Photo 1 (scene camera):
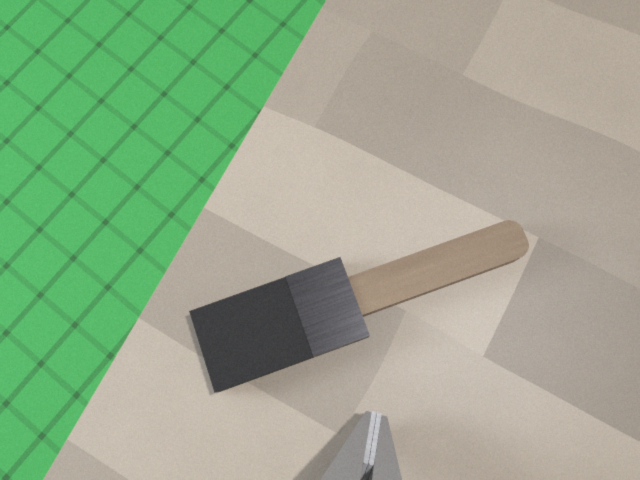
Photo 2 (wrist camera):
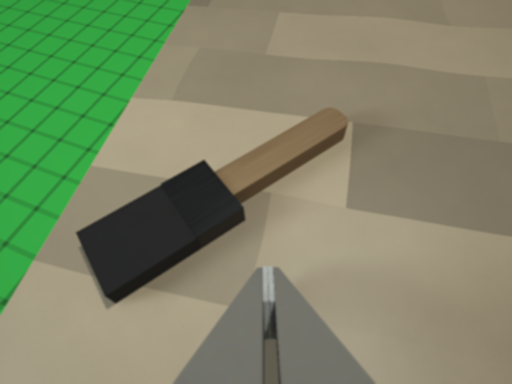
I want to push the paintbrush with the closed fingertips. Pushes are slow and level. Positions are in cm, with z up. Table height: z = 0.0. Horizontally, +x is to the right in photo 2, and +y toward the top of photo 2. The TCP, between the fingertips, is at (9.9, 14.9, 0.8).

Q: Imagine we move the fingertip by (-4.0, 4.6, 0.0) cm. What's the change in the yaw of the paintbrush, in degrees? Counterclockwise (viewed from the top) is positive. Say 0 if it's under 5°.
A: -21

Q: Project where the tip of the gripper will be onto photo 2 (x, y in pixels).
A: (188, 195)

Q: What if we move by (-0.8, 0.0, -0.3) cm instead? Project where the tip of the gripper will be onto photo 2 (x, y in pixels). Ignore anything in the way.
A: (250, 285)

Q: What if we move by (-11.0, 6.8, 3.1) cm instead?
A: (34, 125)
